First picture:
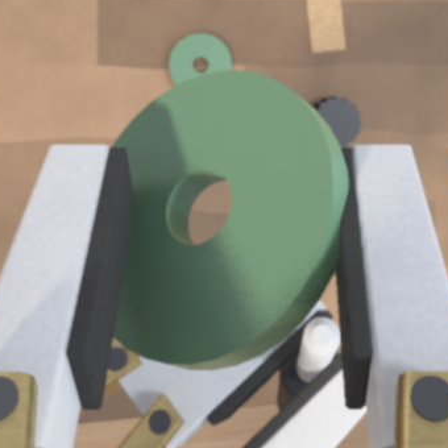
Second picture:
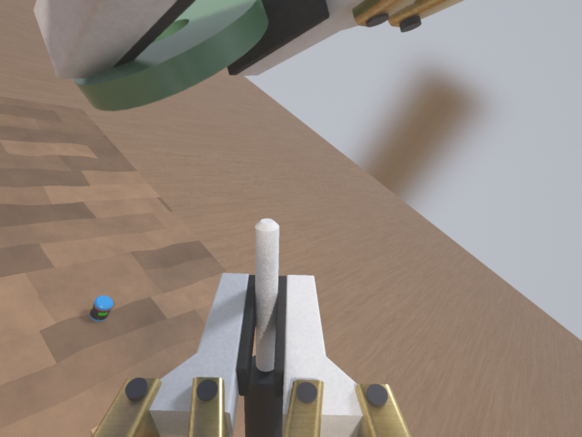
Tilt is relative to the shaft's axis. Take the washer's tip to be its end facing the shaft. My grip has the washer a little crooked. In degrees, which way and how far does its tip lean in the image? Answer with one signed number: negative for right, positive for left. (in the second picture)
-23°
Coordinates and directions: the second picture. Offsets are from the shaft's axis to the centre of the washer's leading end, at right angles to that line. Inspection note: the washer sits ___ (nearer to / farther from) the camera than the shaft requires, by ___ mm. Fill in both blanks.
Nearer to, 3 mm
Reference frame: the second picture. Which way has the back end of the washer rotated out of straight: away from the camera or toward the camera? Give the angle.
Toward the camera, 18°
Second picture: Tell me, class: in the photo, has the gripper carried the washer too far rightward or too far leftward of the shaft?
It has carried it too far leftward.
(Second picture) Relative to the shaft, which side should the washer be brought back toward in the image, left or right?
Right
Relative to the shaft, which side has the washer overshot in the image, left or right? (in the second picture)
Left
